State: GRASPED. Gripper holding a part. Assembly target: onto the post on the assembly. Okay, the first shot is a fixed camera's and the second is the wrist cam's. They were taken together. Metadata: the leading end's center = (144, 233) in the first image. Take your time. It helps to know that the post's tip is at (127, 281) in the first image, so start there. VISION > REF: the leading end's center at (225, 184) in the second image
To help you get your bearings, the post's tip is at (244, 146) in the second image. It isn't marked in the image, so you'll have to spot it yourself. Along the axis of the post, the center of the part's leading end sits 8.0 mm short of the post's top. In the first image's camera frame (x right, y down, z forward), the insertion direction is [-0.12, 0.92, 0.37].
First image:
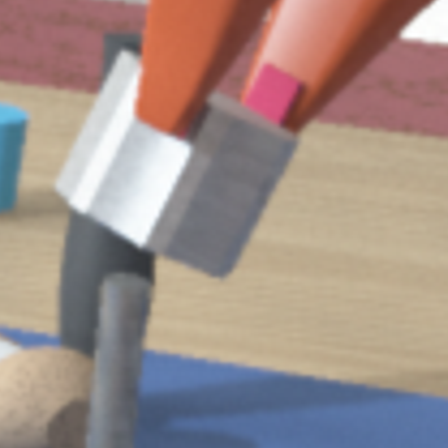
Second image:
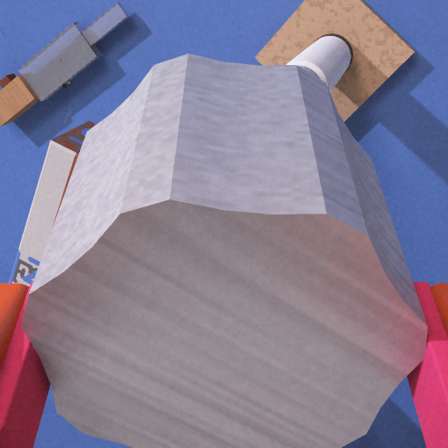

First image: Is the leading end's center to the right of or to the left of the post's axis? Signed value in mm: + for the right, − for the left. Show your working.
Leading end at (144, 233), post at (127, 281)
Gap along the axis ≈ 8.0 mm
Pushed straight on, it lands at (138, 283)
Its miss has a component of 11.7 px to the right
Scale that way ≈ 6.6 px/mm
Offset = 11.7 / 6.6 = 1.8 mm
Final answer: +1.8
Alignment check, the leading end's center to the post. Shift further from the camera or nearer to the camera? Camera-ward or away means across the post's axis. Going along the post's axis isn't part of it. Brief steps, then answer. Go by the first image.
The first image: leading end at (144, 233), post at (127, 281)
The second image: leading end at (225, 184), post at (244, 146)
Let g be the gap along the axis, d the offset away from the first image's camera, and s the offset to the right in the first image
s ≈ 1.8 mm
In the first image it looks 7.5 mm out along the axis: 0.96 g + 0.29 d = 7.5
In the second image it looks 4.2 mm out along the axis: 0.37 g - 0.86 d + 0.36 s = 4.2
Solving: g = 8.0 mm, d = -0.7 mm
Final answer: Further
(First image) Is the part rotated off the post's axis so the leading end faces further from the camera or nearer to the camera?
Nearer
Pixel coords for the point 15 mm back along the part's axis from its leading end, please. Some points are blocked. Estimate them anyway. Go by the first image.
(188, 144)
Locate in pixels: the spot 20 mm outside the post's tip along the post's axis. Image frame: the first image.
(140, 154)
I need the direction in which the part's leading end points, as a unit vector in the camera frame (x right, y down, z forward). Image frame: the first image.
[-0.46, 0.86, 0.21]
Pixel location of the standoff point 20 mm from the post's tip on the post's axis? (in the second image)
(186, 207)
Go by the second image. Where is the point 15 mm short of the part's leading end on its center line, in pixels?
(224, 284)
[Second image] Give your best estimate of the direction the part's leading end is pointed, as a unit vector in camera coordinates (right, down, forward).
[0.00, -0.57, 0.82]
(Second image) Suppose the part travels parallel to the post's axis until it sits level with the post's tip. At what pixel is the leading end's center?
(245, 162)
